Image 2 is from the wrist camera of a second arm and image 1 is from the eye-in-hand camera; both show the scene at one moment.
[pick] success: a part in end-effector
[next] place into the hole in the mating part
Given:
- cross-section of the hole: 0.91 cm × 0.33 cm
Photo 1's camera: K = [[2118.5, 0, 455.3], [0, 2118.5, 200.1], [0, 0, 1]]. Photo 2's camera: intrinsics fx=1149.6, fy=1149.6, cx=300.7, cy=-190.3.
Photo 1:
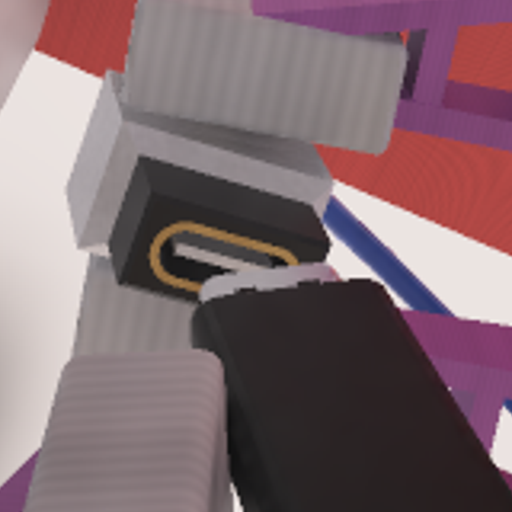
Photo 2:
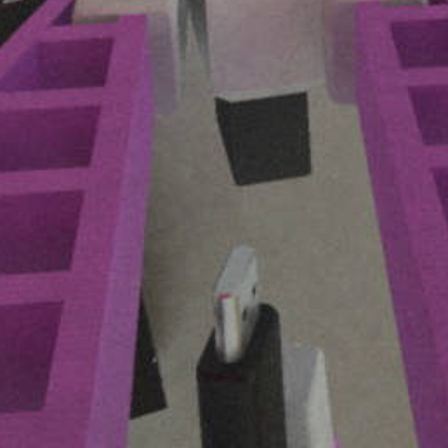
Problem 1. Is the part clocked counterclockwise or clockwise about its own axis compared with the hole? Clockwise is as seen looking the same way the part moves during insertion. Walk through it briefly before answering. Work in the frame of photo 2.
Across its tip, its midline runs from [221, 268] to [247, 270]
Matched to the hole, that would run from [220, 271] to [247, 267]
So it's rolled about 23° counterclockwise
Final answer: counterclockwise
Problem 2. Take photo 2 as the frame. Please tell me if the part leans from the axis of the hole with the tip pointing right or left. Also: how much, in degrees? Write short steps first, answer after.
Tip at [234, 269]
10 mm back along its center line: [240, 364]
If it were straight, that would be at [241, 362]
The difference has a component of 0.7 px left
At about 10.58 px/mm, that's 0.7 / 10.58 = 0.1 mm
Its back end leans asin(0.1 / 10) = 1° that way, so its tip points right
Final answer: 1° right
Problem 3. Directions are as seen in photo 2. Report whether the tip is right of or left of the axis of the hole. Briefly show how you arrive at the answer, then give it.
Tip at [234, 269], hole at [261, 148]
Gap along the axis ≈ 11.9 mm
Pushed straight in, it lands at [225, 153]
Its miss has a component of 36.5 px left
Scale that way ≈ 11.0 px/mm
Offset = 36.5 / 11.0 = 3.3 mm
Final answer: left
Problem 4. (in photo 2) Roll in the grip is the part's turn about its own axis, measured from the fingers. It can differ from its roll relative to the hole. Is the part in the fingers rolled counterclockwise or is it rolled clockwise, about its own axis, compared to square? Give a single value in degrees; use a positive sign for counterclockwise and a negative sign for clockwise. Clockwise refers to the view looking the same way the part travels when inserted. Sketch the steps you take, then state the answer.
Across its tip, its midline runs from [221, 268] to [247, 270]
Square in the fingers, that would run from [221, 268] to [247, 270]
So it's rolled about 0°
Final answer: 0
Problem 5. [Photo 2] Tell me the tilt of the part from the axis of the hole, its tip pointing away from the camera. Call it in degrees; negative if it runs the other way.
1
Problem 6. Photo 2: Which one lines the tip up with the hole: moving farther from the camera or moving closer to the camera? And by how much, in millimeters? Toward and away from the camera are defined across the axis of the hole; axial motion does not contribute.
0.2 mm farther
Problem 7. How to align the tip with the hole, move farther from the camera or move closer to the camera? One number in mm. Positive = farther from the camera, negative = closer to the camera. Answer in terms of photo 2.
0.2
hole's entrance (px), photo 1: [226, 266]
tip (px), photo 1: [268, 286]
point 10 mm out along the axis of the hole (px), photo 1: [248, 325]
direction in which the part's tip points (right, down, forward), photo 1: [-0.26, -0.33, 0.91]
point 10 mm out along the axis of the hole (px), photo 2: [268, 246]
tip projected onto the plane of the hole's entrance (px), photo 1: [240, 219]
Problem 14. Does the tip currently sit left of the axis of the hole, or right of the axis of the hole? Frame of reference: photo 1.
right
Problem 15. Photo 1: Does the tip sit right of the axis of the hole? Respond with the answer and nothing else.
yes
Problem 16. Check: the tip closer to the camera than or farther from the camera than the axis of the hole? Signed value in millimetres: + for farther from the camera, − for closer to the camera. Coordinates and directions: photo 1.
-2.7
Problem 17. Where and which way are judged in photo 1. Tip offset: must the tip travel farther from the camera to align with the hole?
yes
